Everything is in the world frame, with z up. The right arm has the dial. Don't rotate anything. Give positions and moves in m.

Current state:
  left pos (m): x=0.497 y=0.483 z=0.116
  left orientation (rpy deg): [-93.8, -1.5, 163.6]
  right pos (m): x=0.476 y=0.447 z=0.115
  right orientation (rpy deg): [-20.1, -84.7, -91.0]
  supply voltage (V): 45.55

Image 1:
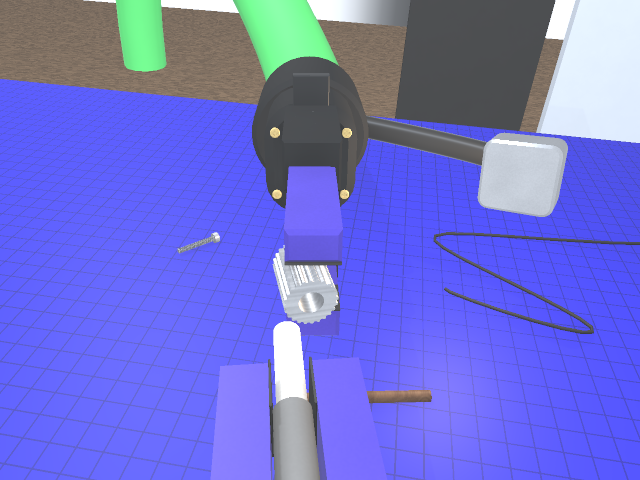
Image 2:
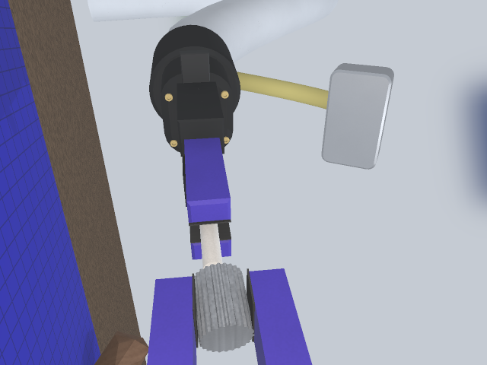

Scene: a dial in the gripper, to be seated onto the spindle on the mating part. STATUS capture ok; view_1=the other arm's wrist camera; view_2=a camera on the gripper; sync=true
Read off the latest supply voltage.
45.55 V
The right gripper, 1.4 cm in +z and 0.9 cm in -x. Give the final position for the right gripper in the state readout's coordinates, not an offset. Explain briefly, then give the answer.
Now at x=0.476 y=0.447 z=0.115
Move by x=-0.009 y=0.000 z=0.014
x: 0.476 - 0.009 = 0.467
y: 0.447 + 0.000 = 0.447
z: 0.115 + 0.014 = 0.129
Answer: x=0.467 y=0.447 z=0.129
